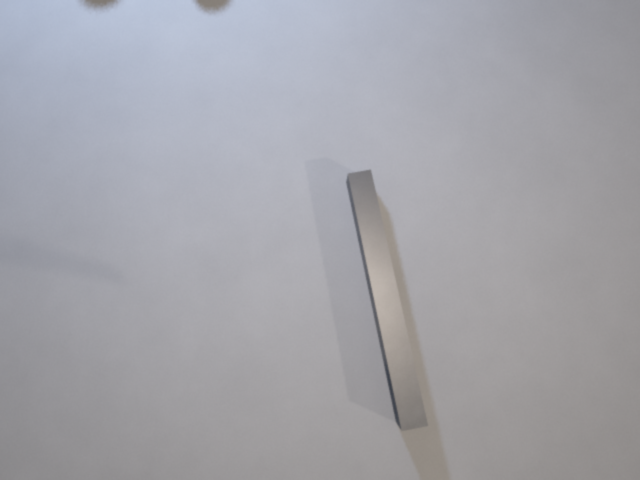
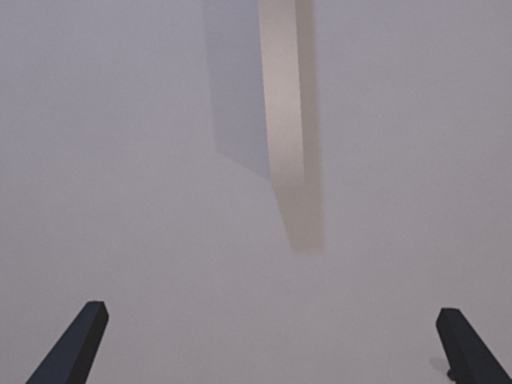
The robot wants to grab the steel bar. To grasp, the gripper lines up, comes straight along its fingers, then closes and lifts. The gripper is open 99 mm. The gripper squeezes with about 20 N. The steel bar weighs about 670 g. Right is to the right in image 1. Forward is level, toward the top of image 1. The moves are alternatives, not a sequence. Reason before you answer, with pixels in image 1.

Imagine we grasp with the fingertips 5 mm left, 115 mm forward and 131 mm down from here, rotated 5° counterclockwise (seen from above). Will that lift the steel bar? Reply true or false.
Open fingertips: (330, 303) and (449, 280)
Their height above the table: 14 mm
Way in: clear.
The fingers overlap it by 10 mm from their tips.
Width at the pads: 19 mm
Once gripped, the pads press on it head-on.
Weight: about 670 g
Center of mass: (383, 291)
The pads can hold that.
Answer: true

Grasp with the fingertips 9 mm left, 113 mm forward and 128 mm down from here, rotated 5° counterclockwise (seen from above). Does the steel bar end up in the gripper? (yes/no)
Open fingertips: (324, 306) and (445, 283)
Their height above the table: 17 mm
Way in: clear.
The fingers overlap it by 7 mm from their tips.
Width at the pads: 19 mm
Once gripped, the pads press on it head-on.
Weight: about 670 g
Center of mass: (383, 291)
The pads can hold that.
Answer: yes

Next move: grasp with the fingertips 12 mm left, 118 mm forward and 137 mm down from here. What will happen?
Open fingertips: (320, 294) and (439, 282)
Their height above the table: 8 mm
Way in: clear.
The fingers overlap it by 17 mm from their tips.
Width at the pads: 21 mm
Once gripped, the pads press on it about 5° from head-on.
Weight: about 670 g
Center of mass: (383, 291)
The pads can hold that.
Answer: It's held firmly, and lifts cleanly.
